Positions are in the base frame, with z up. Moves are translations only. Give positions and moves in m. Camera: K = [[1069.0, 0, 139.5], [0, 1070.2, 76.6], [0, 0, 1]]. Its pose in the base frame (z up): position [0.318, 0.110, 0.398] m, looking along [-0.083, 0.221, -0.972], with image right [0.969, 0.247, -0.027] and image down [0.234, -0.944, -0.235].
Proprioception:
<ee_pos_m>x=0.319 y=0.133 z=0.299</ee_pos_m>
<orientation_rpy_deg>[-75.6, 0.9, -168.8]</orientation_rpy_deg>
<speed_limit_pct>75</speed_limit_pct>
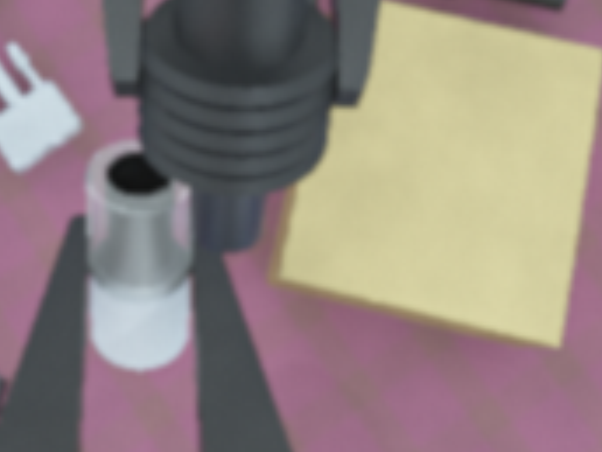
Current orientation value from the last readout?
[-75.6, 0.9, -168.8]
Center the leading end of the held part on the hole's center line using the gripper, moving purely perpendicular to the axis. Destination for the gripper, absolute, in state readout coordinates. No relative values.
x=0.307 y=0.142 z=0.290
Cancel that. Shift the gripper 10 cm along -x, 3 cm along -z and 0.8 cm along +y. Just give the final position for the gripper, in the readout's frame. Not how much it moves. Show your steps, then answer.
Now at x=0.319 y=0.133 z=0.299
Move by x=-0.100 y=0.008 z=-0.030
x: 0.319 - 0.100 = 0.219
y: 0.133 + 0.008 = 0.141
z: 0.299 - 0.030 = 0.269
So: x=0.219 y=0.141 z=0.269
